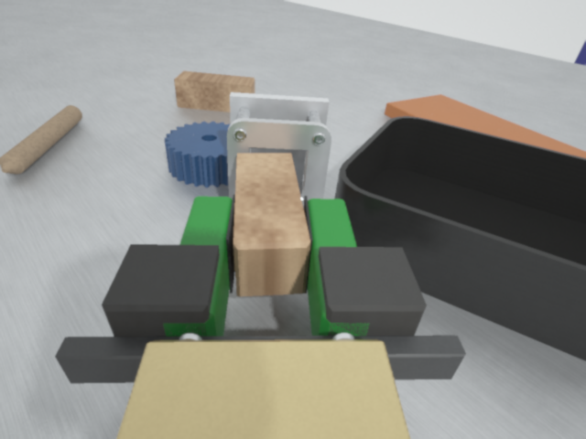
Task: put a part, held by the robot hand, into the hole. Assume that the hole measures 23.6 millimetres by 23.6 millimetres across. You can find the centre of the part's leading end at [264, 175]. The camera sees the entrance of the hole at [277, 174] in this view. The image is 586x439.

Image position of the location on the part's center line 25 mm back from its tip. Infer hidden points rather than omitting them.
[266, 208]
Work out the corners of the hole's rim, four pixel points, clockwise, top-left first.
[250, 148], [306, 151], [301, 198], [250, 196]
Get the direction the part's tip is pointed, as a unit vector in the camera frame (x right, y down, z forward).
[-0.10, -0.60, 0.79]
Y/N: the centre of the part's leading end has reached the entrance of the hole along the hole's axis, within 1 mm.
yes
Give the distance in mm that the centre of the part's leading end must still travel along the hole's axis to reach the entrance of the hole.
1 mm
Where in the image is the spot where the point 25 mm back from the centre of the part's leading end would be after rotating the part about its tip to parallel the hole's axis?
[262, 208]
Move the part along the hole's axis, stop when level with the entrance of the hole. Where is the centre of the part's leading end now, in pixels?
[264, 174]
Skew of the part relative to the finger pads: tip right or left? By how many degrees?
3.6° left
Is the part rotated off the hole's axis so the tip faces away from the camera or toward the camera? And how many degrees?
0.3° toward
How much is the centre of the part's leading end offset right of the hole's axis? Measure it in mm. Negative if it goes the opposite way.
-6
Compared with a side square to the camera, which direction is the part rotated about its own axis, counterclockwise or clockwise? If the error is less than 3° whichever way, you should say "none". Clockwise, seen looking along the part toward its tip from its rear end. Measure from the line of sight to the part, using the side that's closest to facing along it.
clockwise
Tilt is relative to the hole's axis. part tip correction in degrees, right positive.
3.6
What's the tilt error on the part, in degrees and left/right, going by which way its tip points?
3.6° left
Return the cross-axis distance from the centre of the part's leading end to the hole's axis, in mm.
6
